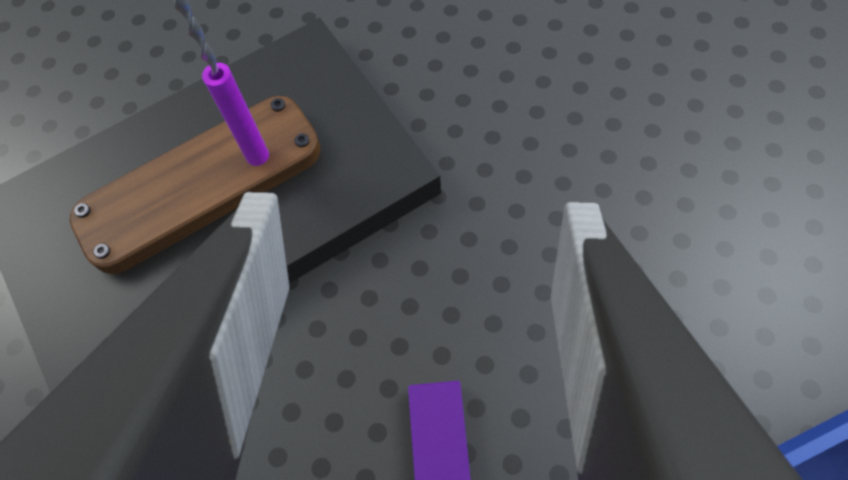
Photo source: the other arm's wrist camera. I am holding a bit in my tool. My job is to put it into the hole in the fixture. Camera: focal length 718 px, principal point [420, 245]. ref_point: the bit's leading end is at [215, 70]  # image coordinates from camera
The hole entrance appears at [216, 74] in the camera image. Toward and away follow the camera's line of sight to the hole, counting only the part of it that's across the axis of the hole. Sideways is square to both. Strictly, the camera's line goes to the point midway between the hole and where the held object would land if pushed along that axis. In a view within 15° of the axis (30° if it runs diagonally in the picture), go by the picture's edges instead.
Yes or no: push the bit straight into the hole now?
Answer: Yes. It's lined up and straight, so slide it straight in.

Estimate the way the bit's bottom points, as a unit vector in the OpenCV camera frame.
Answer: [0.06, 0.42, 0.91]

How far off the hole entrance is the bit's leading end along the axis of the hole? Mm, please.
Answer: 1 mm

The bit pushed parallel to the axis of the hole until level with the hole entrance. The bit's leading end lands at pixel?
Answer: [216, 73]
